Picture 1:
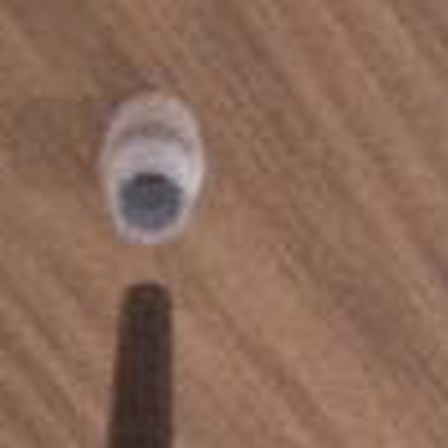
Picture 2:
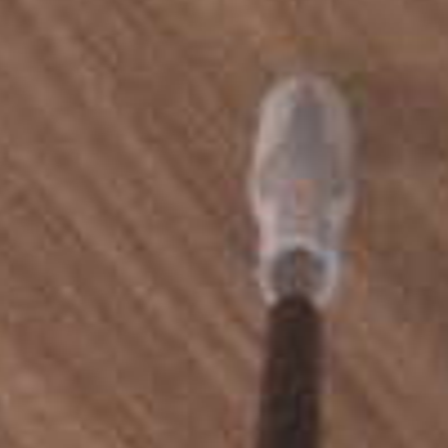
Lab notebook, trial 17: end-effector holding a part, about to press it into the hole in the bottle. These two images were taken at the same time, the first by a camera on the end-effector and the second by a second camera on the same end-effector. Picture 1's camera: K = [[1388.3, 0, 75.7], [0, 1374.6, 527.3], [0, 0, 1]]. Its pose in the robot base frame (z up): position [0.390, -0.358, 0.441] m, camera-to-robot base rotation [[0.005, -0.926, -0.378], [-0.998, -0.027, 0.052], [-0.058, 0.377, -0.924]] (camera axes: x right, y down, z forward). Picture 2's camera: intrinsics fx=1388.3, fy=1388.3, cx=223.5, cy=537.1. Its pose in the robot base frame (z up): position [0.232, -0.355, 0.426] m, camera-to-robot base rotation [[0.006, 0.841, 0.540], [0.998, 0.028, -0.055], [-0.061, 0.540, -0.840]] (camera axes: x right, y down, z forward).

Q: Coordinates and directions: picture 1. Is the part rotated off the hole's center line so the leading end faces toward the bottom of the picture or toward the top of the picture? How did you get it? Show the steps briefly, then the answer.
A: Leading end at (146, 307)
50 mm back along its center line: (141, 415)
If it were straight, that would be at (142, 385)
The difference has a component of 30.1 px toward the bottom of the picture
At about 6.57 px/mm, that's 30.1 / 6.57 = 4.6 mm
Its tail end leans asin(4.6 / 50) = 5° that way, so its leading end points toward the top of the picture
Answer: Up
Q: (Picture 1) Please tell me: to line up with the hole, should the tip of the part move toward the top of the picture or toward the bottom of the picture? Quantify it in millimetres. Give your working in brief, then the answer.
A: Leading end at (146, 307), hole at (149, 202)
Gap along the axis ≈ 47.6 mm
Pushed straight in, it lands at (149, 255)
Its miss has a component of 53.1 px toward the bottom of the picture
Scale that way ≈ 4.81 px/mm
Offset = 53.1 / 4.81 = 11.0 mm
Answer: 11.0 mm up
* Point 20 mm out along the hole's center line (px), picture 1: (148, 218)
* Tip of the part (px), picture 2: (294, 319)
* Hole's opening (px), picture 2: (298, 276)
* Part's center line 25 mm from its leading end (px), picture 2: (292, 369)
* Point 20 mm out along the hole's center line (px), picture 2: (297, 314)
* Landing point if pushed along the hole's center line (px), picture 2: (298, 225)
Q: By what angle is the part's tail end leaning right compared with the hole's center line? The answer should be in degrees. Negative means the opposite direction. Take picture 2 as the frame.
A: 0
